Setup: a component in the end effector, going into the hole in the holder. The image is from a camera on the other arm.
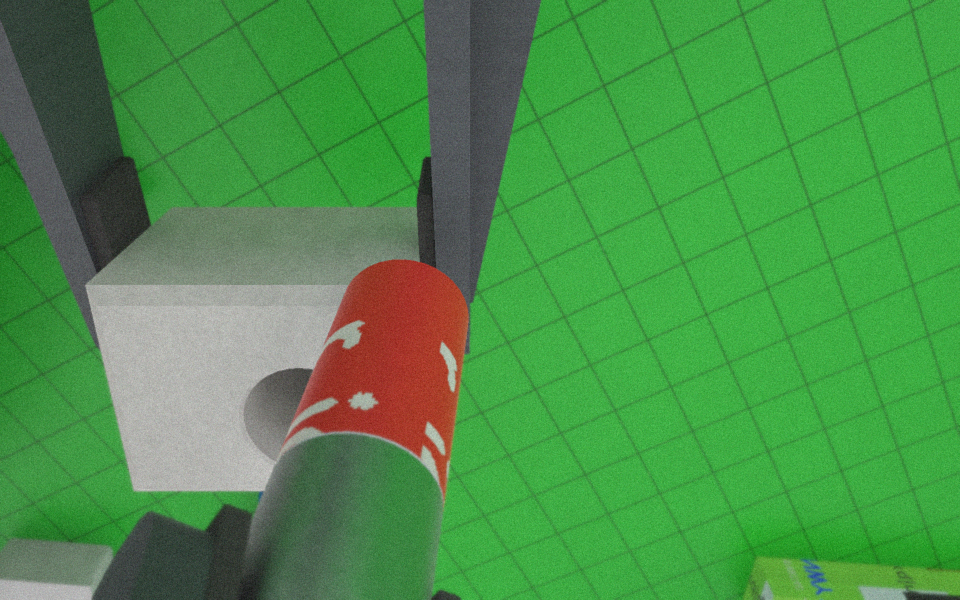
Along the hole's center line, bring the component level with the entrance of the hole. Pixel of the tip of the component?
(406, 308)
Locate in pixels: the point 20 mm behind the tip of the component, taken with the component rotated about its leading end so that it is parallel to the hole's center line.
(385, 412)
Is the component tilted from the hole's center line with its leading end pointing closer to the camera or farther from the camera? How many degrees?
6.3° closer
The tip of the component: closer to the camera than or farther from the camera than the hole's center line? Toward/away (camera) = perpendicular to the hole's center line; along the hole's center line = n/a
closer
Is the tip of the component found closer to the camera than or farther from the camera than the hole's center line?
closer
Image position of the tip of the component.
(405, 313)
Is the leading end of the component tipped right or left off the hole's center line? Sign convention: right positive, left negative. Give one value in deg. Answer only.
1.2
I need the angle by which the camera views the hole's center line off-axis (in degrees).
36.2
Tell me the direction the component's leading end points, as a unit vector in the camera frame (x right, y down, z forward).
[0.05, -0.51, 0.86]
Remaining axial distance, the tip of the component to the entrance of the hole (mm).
1.2 mm
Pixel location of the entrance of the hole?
(304, 422)
